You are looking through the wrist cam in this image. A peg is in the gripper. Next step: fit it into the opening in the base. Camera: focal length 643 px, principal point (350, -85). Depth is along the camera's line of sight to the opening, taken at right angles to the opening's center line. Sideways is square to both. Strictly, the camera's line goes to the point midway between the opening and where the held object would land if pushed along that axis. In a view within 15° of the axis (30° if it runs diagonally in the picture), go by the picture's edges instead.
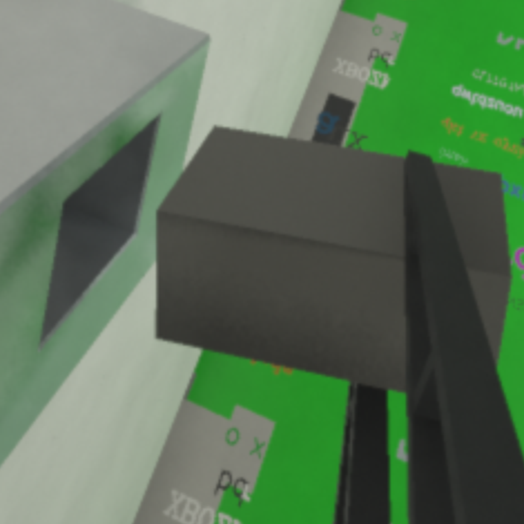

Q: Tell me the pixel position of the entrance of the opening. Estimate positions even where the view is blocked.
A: (105, 220)
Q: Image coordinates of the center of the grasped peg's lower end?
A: (187, 223)
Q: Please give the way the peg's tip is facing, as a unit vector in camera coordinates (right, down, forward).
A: [-0.98, -0.11, 0.14]
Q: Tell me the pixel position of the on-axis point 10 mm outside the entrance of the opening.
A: (148, 238)
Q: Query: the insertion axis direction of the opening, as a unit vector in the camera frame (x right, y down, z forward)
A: [-0.94, -0.29, 0.17]
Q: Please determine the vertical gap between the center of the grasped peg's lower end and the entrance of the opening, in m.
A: 0.016 m
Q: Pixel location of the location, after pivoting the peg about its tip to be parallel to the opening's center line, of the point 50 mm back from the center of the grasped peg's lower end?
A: (413, 316)
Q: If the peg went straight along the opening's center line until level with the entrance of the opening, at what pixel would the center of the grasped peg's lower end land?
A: (120, 196)
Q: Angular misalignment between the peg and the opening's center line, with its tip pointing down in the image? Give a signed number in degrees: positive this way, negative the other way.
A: 9.8
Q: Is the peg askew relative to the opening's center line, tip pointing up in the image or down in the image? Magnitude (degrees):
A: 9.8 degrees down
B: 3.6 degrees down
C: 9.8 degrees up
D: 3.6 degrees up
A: A
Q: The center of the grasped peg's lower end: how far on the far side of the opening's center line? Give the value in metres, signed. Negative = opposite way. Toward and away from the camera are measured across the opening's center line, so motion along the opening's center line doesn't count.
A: 0.002
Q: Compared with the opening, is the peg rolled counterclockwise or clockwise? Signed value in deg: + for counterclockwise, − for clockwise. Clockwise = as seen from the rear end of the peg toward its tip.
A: 1.9
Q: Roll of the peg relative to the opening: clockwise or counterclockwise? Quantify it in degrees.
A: Counterclockwise, 1.9 degrees
